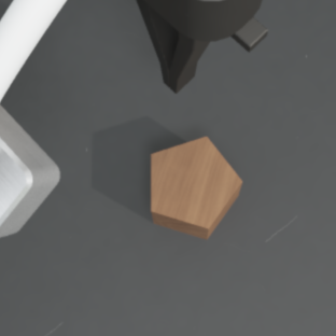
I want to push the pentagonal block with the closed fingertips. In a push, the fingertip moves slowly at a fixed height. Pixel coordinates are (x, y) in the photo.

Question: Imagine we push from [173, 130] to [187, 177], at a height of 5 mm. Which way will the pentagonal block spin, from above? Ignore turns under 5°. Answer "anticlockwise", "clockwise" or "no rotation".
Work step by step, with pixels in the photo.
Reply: In the photo, it goes mostly down.
The center of mass is at [191, 189]. Projected to the push's height, it's at [191, 194].
The push's line passes through the center of mass.
Pushing down, through the center of mass, slides it with almost no turn.
Answer: no rotation
